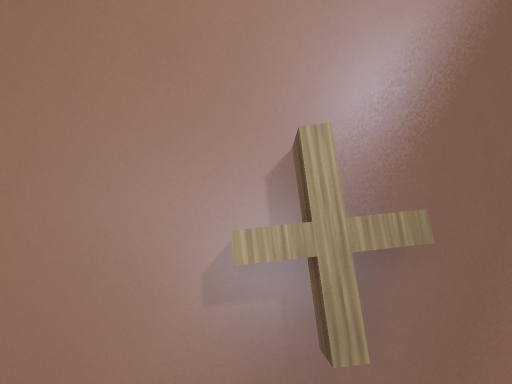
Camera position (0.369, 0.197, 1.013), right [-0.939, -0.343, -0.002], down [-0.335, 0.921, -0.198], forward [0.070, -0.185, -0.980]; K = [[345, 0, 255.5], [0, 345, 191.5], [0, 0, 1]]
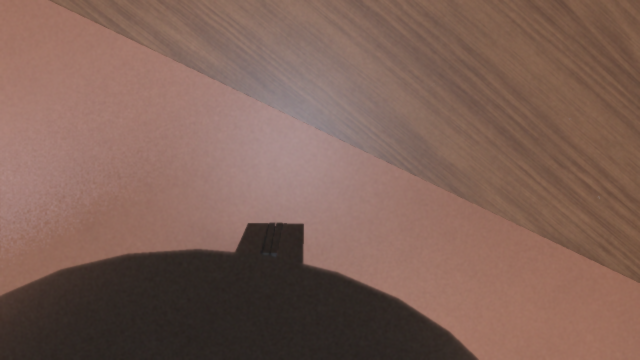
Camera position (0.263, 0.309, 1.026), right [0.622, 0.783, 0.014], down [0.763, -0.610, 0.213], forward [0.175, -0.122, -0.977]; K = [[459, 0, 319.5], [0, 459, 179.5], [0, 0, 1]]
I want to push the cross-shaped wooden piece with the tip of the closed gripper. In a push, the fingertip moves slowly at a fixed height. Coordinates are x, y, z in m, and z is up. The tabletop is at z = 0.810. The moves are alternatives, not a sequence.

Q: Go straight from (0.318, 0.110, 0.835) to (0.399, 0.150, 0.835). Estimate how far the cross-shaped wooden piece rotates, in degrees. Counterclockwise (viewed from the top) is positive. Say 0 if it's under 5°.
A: 46

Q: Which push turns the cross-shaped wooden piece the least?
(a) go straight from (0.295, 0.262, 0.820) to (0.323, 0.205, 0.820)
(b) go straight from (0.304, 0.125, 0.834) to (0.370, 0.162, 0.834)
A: (a)

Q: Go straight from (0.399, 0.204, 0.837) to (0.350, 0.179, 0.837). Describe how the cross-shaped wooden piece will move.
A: It slides along with almost no turn.

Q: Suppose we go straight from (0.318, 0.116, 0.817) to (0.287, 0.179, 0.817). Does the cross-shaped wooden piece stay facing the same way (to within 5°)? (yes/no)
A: no

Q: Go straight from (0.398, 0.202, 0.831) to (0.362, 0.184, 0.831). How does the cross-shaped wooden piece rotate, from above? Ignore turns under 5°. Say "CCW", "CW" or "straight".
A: straight

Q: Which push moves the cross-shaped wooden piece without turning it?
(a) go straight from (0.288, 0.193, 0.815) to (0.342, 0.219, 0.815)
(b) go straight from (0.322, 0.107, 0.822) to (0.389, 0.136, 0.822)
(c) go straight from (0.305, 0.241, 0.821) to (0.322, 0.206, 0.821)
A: (c)

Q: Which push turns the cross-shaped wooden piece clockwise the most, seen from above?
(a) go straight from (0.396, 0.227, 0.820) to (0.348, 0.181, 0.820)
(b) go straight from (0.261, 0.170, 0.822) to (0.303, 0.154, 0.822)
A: (a)

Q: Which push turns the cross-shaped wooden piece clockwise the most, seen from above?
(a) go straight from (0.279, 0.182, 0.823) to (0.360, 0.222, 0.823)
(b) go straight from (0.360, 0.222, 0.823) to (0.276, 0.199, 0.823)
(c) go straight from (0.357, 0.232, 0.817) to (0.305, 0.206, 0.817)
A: (a)
